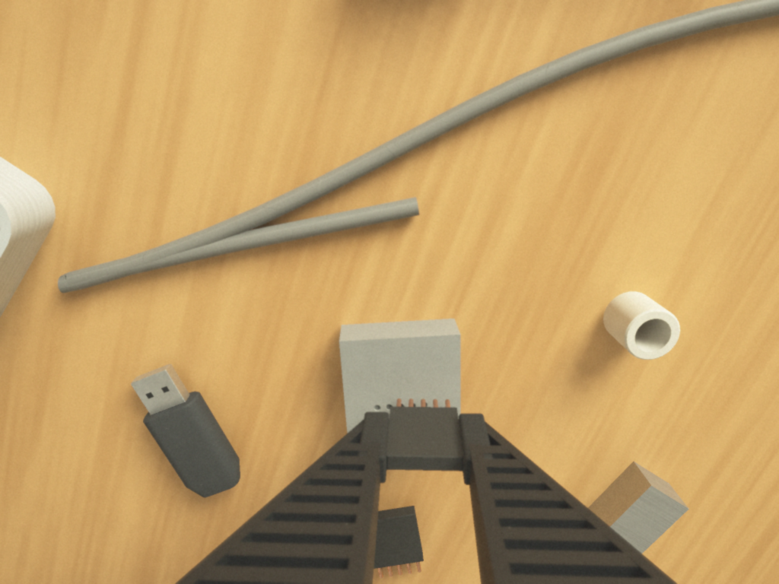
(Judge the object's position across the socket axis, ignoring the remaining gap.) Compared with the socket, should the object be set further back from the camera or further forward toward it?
Further back
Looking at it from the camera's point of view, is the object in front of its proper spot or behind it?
front
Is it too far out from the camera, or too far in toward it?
Too far in toward the camera, 3 mm.
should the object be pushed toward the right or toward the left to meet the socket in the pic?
toward the left
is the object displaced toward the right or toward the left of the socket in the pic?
toward the right
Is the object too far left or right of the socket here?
right
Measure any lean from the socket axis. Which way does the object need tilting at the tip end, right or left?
Left
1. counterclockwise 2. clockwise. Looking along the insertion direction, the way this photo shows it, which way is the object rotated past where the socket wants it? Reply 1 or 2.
2
